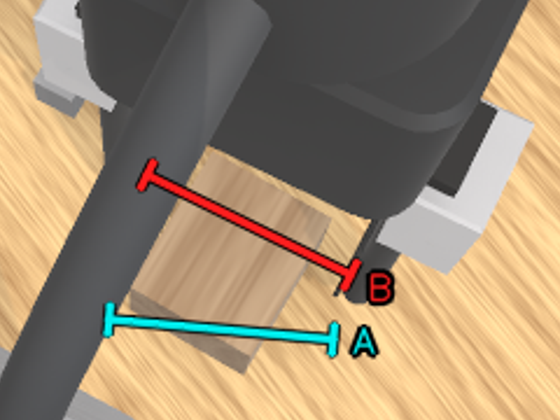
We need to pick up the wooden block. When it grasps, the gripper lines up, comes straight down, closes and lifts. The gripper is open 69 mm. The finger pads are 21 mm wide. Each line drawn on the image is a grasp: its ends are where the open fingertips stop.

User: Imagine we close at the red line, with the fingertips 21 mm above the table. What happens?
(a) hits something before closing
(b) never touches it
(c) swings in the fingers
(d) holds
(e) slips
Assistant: d
